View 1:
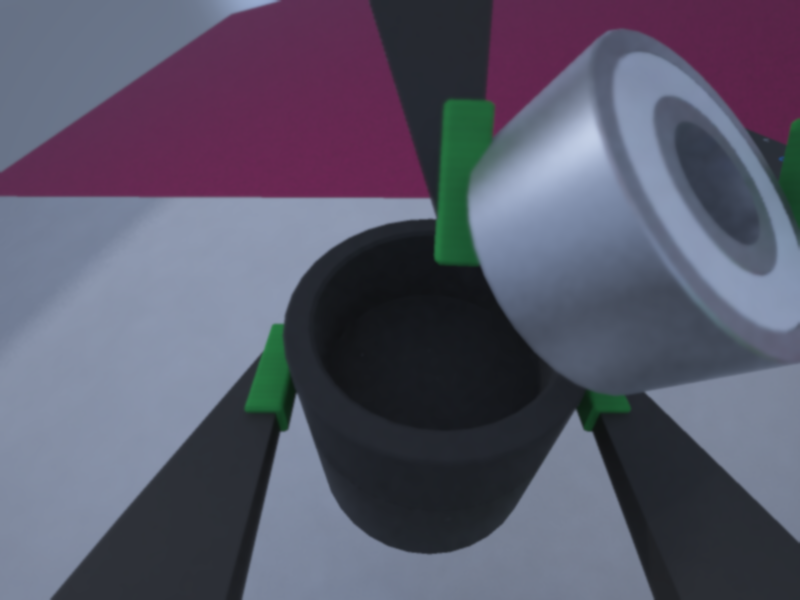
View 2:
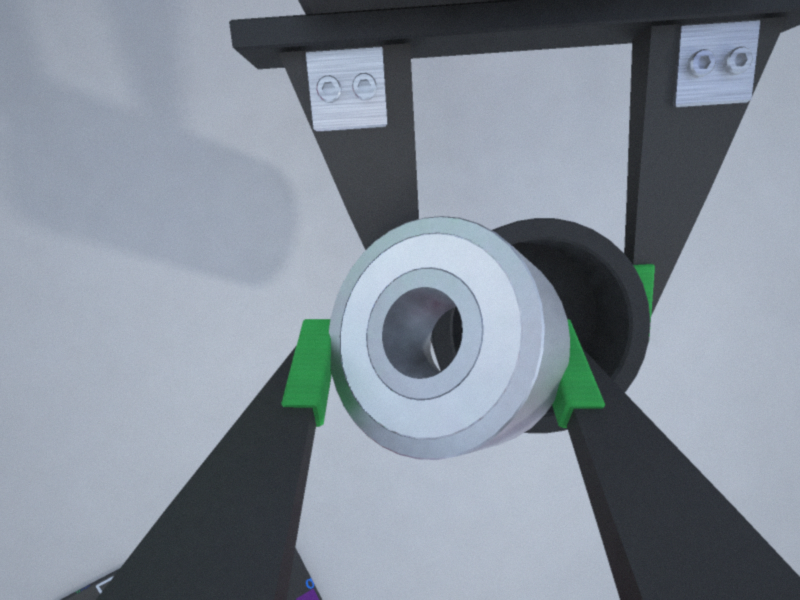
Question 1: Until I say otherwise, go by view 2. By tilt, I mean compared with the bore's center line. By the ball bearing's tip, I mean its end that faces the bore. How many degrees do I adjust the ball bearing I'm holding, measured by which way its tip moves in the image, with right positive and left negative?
-31°
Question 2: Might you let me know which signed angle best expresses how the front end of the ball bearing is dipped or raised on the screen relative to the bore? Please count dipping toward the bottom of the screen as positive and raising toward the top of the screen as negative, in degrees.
+14°
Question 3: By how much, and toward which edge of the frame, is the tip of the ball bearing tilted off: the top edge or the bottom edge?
14° toward the bottom edge
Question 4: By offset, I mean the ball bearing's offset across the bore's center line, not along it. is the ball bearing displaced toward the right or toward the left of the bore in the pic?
toward the left
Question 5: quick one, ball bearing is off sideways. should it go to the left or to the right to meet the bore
to the right
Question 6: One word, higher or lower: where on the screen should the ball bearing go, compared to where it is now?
higher
